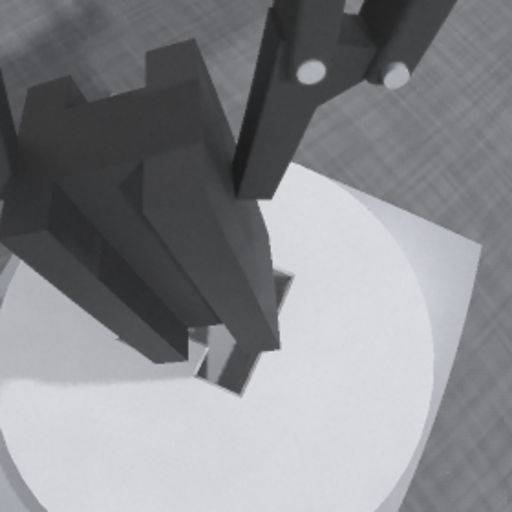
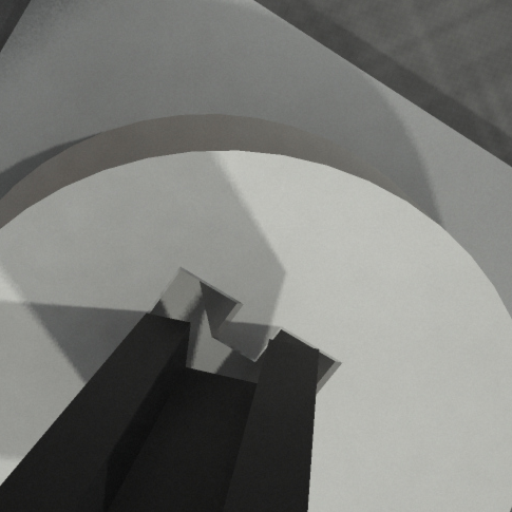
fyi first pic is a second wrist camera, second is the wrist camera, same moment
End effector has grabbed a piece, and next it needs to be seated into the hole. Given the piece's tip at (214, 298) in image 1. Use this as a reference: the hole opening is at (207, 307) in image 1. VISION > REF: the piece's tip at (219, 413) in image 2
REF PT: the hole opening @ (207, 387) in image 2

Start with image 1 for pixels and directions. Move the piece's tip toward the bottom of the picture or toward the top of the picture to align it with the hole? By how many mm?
down, 0.5 mm

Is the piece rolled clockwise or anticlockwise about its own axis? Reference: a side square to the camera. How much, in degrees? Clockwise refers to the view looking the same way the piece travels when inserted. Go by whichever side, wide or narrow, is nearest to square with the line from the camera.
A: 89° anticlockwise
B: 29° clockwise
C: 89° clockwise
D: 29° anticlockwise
B

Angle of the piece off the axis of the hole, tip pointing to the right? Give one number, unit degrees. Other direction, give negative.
17

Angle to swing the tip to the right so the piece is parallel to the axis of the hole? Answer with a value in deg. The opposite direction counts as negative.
-17

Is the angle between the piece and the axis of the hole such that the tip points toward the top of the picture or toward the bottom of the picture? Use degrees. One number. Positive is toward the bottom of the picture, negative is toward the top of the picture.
10

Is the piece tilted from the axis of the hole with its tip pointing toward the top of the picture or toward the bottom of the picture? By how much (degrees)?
down, 10°

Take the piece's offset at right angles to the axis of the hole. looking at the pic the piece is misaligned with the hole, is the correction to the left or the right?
to the left

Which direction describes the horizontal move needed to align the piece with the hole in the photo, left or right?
Left

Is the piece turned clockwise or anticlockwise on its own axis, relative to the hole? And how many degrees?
anticlockwise, 28°

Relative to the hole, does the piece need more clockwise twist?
Yes.

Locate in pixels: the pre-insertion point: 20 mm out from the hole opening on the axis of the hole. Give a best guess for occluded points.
(210, 293)

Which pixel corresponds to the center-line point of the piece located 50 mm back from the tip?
(161, 221)

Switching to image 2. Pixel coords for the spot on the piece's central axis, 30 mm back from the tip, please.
(195, 480)

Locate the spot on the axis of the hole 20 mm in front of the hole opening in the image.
(217, 443)

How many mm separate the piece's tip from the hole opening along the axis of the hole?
10.4 mm

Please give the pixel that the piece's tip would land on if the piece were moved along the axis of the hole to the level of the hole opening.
(214, 385)

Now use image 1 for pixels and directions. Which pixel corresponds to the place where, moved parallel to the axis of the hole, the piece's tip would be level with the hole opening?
(212, 305)
